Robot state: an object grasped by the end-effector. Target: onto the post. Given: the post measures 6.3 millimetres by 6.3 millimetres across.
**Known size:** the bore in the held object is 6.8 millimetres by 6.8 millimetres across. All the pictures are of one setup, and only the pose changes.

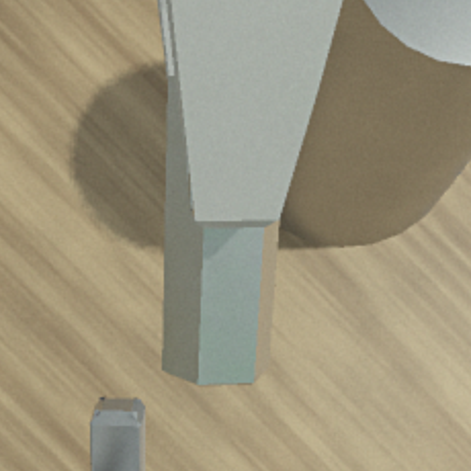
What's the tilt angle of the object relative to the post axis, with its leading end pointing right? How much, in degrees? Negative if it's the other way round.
0
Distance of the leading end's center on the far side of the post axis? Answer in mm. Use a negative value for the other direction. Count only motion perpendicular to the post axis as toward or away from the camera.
+9.1
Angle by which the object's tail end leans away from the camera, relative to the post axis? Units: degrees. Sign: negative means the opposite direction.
+5
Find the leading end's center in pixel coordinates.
(215, 371)
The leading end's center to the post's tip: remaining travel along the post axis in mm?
0.8 mm

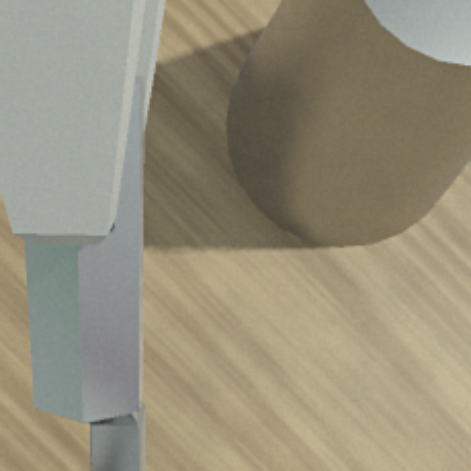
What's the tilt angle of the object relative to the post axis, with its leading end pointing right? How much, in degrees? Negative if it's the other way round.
0
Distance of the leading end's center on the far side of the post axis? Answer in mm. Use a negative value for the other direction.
-2.0
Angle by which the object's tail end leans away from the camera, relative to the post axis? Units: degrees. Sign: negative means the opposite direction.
0
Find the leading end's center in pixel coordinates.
(89, 399)
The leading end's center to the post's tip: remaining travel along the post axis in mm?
1.7 mm

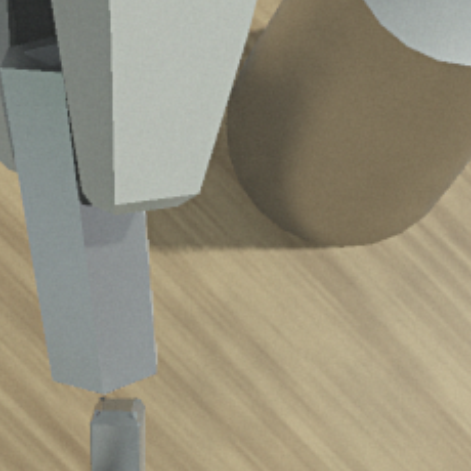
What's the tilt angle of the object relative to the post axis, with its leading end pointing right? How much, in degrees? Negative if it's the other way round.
+5
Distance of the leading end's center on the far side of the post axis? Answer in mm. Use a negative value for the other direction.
+0.4
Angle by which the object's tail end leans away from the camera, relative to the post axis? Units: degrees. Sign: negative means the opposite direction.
-10
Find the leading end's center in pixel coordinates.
(105, 363)
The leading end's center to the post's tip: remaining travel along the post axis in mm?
5.3 mm

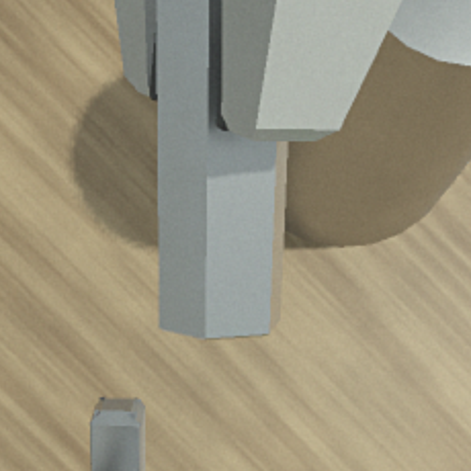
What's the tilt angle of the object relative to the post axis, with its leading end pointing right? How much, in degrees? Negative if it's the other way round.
+1
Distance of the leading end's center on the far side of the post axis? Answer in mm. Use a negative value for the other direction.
-3.4
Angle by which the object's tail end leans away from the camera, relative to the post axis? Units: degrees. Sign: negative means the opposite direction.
+7
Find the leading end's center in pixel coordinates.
(220, 326)
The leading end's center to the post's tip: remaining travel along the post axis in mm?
11.4 mm

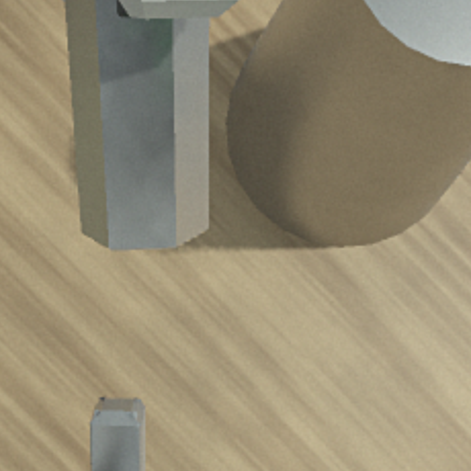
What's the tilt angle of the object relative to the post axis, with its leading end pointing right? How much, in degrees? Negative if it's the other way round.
+2
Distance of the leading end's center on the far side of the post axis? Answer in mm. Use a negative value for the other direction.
-0.2
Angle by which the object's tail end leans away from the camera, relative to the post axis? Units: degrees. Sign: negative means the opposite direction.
-3
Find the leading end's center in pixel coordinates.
(144, 233)
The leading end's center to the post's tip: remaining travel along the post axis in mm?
21.0 mm

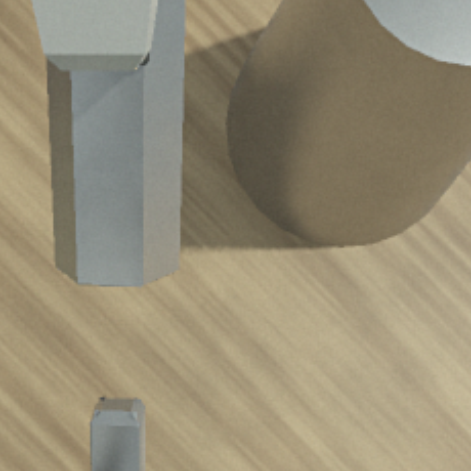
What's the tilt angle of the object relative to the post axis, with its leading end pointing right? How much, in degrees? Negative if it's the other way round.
0
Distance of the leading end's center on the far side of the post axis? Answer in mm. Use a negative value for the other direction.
0.0
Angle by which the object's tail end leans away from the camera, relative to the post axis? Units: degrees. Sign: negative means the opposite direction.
0
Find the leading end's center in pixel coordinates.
(116, 270)
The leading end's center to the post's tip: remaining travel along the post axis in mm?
16.7 mm

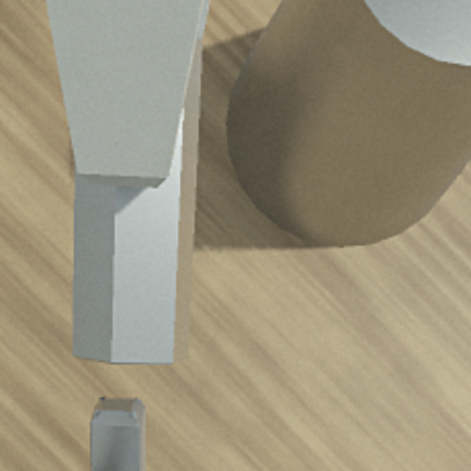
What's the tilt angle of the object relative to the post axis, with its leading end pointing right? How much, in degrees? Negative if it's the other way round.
-2
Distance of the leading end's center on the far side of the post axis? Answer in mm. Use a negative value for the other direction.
-0.1
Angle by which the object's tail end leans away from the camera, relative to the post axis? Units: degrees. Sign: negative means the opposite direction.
+15
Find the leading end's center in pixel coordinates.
(130, 358)
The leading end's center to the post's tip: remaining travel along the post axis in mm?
6.1 mm

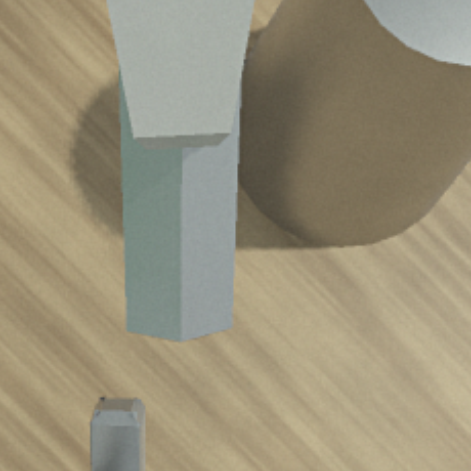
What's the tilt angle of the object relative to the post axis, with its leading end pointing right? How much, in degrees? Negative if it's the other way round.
+1
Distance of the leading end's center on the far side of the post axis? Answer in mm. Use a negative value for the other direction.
+2.8
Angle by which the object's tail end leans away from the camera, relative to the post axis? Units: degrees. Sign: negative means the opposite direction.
-3
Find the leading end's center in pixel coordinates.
(177, 320)
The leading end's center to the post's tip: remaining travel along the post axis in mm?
9.8 mm
